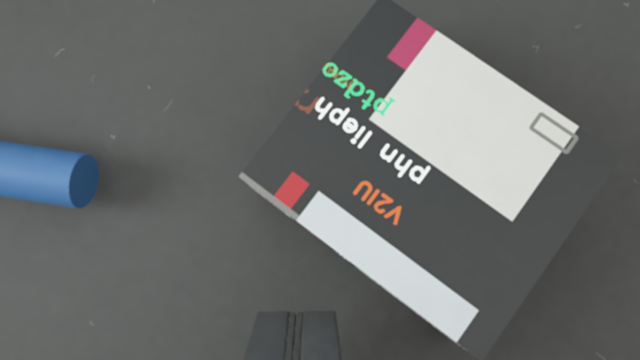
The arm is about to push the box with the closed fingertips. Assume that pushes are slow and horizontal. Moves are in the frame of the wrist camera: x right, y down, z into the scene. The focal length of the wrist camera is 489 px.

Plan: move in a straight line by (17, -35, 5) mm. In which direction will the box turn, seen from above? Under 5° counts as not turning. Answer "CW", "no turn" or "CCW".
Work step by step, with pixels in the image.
The push goes from (298, 340) to (360, 206).
In the image, it goes mostly up.
The center of mass is at (419, 175).
The push's line passes left of the center of mass.
Pushing up, left of the center of mass, turns it clockwise.
Answer: CW
